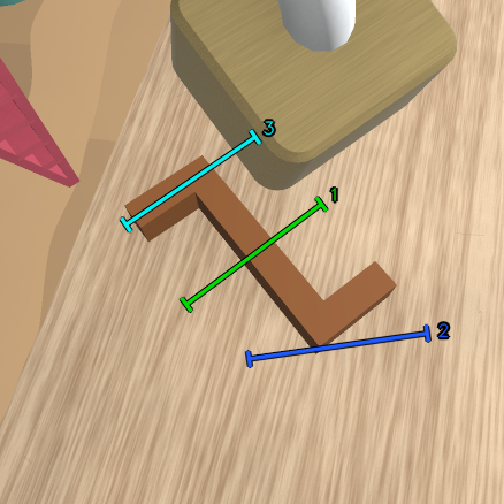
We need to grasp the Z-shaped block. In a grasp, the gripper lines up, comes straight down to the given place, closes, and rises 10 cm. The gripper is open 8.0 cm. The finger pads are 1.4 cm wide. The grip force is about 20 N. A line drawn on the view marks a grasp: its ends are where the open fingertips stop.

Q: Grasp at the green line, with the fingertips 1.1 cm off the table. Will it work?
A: Yes.
